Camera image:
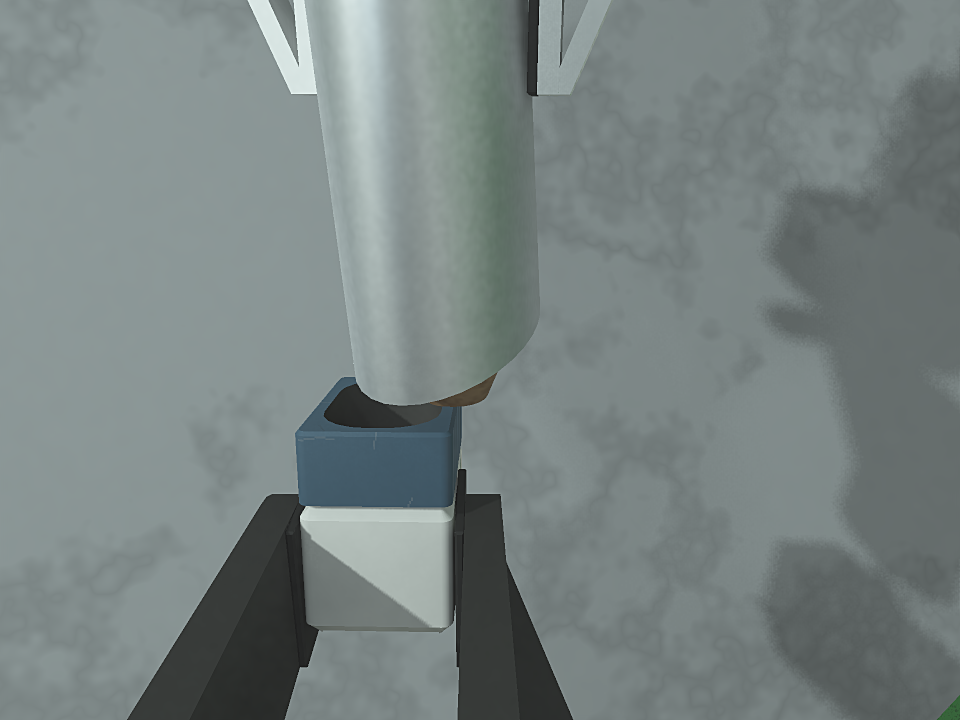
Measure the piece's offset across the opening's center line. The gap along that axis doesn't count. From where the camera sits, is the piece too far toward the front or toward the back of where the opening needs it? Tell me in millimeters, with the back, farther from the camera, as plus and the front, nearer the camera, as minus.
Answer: -5.5 mm
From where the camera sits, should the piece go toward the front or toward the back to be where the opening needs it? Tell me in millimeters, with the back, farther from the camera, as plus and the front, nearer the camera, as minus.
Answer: +5.5 mm
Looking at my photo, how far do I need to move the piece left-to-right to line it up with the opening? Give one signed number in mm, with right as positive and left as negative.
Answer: -8.4 mm
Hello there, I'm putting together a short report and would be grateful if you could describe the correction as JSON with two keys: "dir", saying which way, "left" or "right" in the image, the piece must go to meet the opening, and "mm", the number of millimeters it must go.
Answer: {"dir": "left", "mm": 8.4}
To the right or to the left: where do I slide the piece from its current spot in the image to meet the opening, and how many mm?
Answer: To the left, 8.4 mm
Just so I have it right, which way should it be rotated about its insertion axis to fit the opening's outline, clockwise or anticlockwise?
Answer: Anticlockwise
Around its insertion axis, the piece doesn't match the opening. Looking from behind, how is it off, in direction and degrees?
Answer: Clockwise by 9.6°
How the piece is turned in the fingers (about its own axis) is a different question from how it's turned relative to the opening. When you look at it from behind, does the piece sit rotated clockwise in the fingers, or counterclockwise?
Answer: clockwise
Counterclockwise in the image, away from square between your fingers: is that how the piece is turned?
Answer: No
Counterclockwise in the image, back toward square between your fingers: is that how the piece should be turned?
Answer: Yes
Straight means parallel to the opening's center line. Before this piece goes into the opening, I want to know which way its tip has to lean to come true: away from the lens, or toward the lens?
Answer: Toward the lens
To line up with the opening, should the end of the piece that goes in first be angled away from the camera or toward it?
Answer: toward
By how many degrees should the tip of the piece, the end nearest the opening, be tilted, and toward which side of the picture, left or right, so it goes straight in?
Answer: 4.5° to the left
